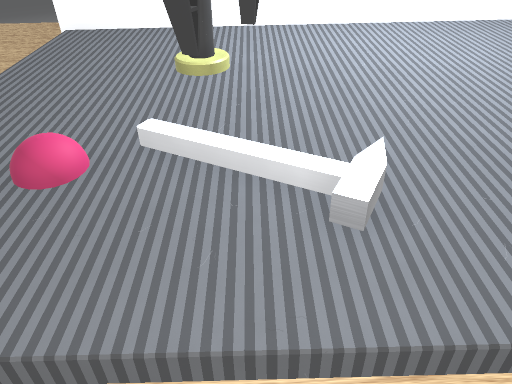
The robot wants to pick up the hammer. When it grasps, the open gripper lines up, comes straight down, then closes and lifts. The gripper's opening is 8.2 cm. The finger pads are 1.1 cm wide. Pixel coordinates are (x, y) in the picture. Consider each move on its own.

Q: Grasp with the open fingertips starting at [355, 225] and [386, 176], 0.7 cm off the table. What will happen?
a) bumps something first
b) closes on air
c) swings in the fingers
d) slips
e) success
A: a

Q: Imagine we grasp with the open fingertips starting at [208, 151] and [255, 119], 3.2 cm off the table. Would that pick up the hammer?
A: No.

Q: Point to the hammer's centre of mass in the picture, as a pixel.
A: [345, 179]
